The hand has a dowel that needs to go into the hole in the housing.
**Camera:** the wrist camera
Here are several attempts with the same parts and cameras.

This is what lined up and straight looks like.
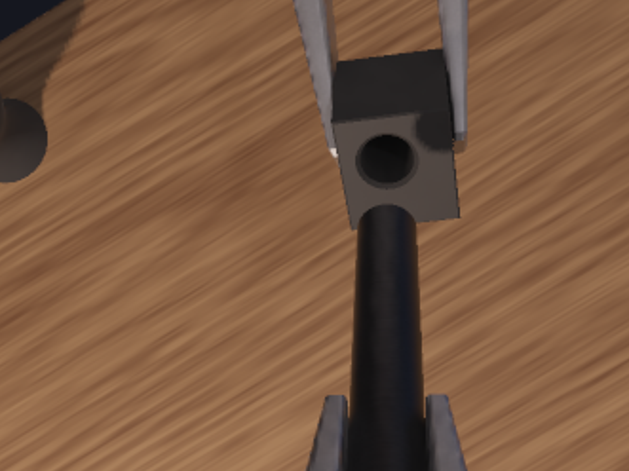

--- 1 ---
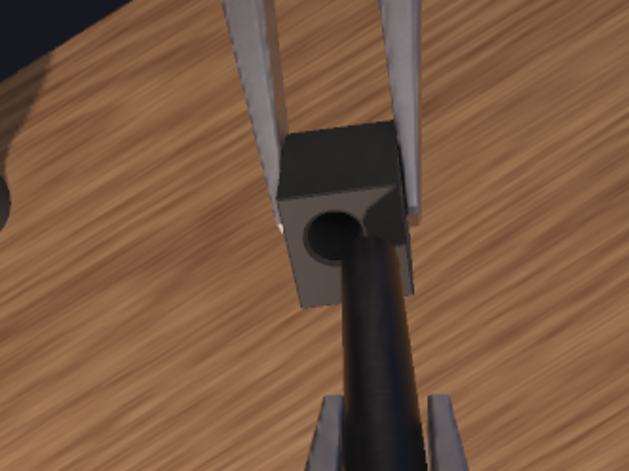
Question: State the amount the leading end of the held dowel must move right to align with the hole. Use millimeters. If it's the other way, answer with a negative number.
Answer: -7
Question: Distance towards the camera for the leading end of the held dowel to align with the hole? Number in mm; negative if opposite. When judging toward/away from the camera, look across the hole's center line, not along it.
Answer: -1
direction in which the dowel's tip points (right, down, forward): [-0.05, -0.52, 0.85]

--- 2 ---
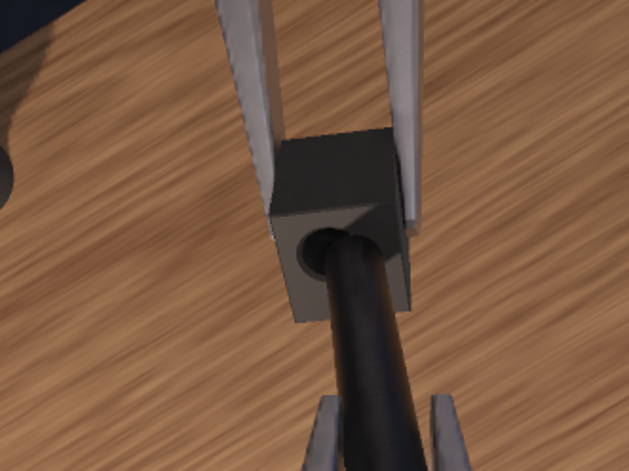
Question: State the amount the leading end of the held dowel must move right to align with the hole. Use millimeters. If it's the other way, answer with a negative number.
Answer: -5
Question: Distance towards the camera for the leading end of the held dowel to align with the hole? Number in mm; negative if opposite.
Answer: -1
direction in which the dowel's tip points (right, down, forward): [-0.10, -0.52, 0.85]

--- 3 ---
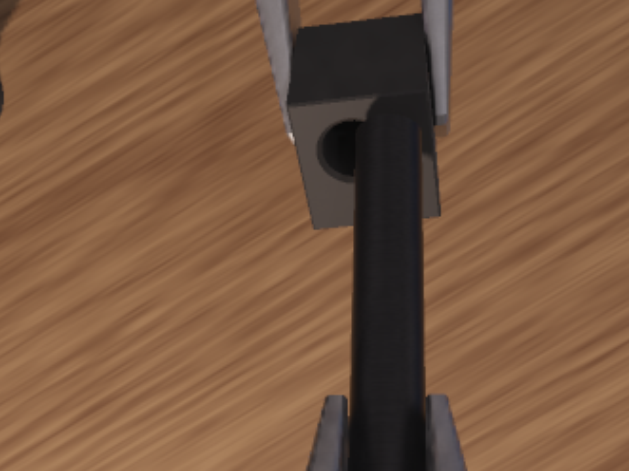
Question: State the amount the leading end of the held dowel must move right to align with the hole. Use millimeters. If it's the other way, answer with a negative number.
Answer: -7
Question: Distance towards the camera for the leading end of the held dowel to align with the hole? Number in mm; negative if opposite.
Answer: -6
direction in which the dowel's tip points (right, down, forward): [0.00, -0.90, 0.43]

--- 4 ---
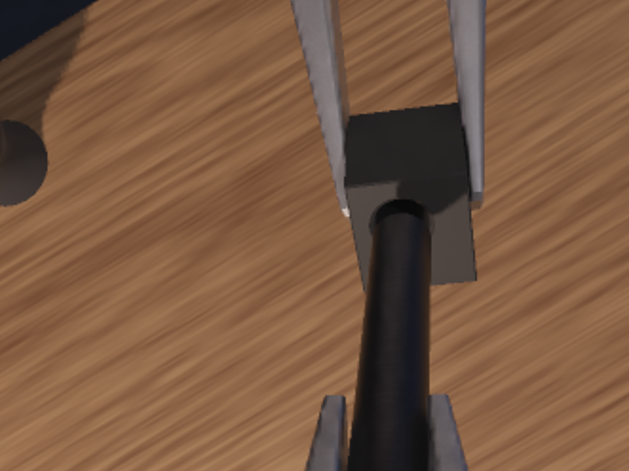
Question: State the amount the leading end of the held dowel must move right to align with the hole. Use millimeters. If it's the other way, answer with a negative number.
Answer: 0
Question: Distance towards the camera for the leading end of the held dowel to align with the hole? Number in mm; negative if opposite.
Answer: -5
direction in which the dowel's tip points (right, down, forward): [0.04, -0.60, 0.80]

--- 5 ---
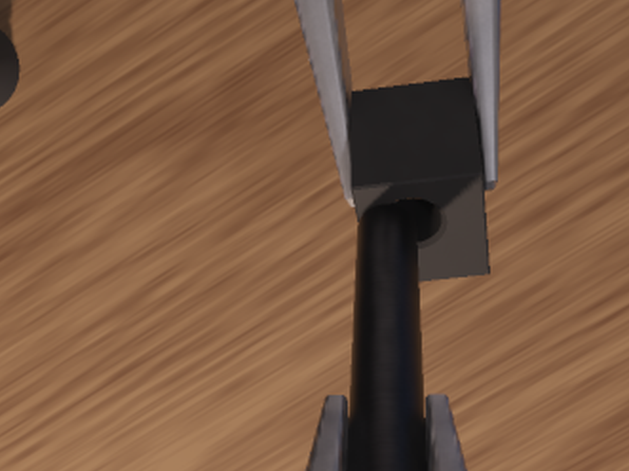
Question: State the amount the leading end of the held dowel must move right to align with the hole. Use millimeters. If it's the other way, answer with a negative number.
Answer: 5
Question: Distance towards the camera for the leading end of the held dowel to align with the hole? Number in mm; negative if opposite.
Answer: -1
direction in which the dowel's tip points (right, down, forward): [0.00, -0.63, 0.77]

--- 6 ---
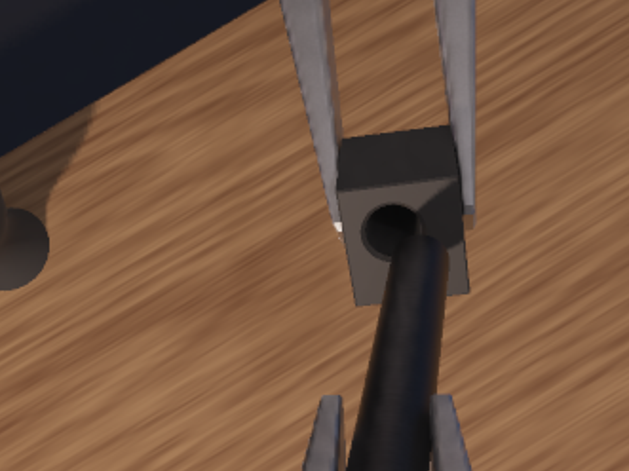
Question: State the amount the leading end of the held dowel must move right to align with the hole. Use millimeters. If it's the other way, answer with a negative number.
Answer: -6
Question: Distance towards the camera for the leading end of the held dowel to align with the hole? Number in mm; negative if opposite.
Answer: 2
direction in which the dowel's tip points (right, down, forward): [0.10, -0.53, 0.85]

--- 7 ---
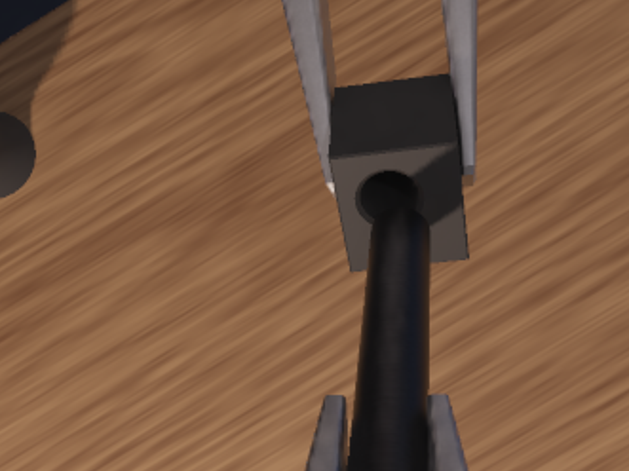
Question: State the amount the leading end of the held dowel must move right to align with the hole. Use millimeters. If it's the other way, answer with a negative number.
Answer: -2
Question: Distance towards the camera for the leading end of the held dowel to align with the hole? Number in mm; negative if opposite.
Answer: 4
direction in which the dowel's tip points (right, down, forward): [0.04, -0.62, 0.78]
